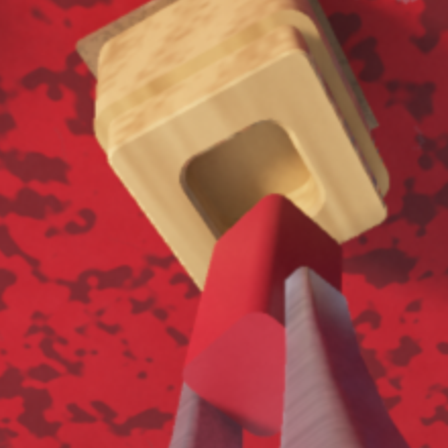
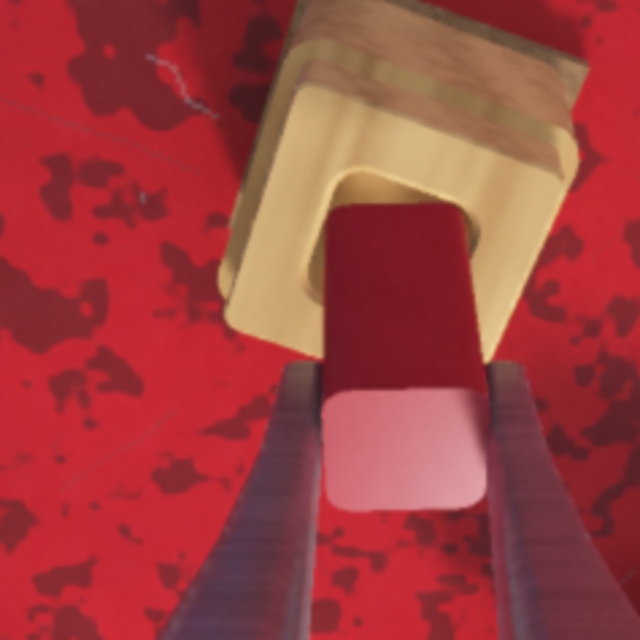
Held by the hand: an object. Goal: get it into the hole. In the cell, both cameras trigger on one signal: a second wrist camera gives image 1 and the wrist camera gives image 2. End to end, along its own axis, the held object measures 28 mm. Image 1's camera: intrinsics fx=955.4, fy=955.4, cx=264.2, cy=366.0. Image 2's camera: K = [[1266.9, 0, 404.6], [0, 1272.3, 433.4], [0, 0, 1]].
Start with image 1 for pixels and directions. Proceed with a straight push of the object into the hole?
No. Swing the object's rear end 10° right and 5° to the far side, pivoting on its tip. Roll it 20° clockwise, as seen from its rear end. Shift the object 2 mm left and 4 mm to the near side. Then guide it straight in.
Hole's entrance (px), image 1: (253, 188)
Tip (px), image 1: (277, 252)
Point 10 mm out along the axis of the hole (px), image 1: (260, 226)
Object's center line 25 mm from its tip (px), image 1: (262, 364)
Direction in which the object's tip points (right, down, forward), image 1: [0.08, -0.60, 0.79]
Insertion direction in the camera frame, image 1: [-0.11, -0.65, 0.75]
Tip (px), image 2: (394, 262)
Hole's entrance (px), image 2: (388, 254)
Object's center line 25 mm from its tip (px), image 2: (404, 431)
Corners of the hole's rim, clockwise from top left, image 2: (342, 165), (482, 215), (430, 337), (298, 292)
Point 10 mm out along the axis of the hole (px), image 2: (383, 295)
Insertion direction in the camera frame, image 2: [0.04, -0.53, 0.84]
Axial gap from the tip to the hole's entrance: 11 mm
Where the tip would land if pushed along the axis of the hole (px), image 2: (399, 219)
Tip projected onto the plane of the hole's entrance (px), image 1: (268, 209)
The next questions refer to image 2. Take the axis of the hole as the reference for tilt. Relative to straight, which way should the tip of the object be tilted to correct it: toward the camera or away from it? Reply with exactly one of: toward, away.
away
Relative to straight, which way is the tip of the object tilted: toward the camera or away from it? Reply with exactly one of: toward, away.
toward
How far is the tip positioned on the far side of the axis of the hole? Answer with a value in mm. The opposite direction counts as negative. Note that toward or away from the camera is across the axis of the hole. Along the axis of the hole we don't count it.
-4
